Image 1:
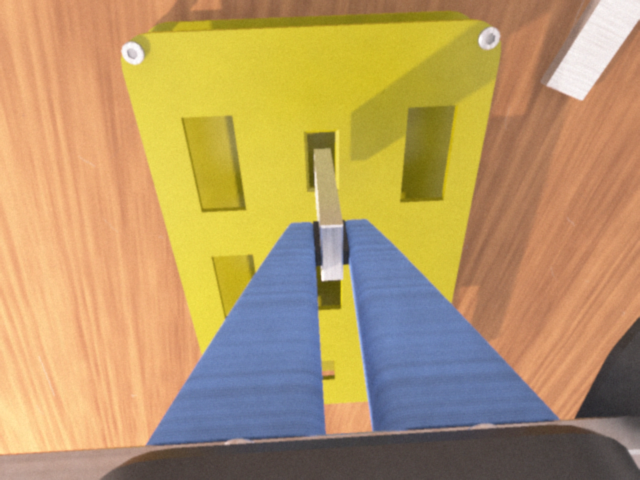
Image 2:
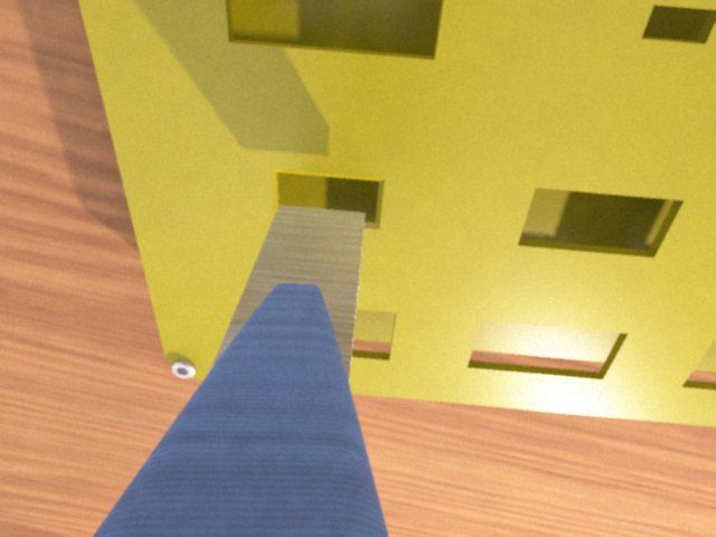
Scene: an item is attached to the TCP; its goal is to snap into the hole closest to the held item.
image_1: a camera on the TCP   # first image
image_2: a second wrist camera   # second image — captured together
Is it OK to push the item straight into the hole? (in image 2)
Yes. It's lined up and straight, so slide it straight in.
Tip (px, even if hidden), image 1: (322, 171)
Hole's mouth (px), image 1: (322, 162)
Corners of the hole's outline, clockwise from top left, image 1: (306, 133), (335, 132), (336, 188), (309, 189)
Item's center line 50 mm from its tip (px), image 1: (331, 250)
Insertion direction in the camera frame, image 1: [-0.05, -0.56, 0.82]
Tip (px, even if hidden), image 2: (322, 220)
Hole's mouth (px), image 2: (326, 200)
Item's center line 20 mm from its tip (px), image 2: (308, 274)
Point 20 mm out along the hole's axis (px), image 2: (315, 247)
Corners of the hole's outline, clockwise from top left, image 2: (275, 174), (379, 183), (375, 225), (277, 216)
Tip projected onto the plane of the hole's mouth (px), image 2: (326, 201)
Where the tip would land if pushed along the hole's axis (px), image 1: (321, 162)
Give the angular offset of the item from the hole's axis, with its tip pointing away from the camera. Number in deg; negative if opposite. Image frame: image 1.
0
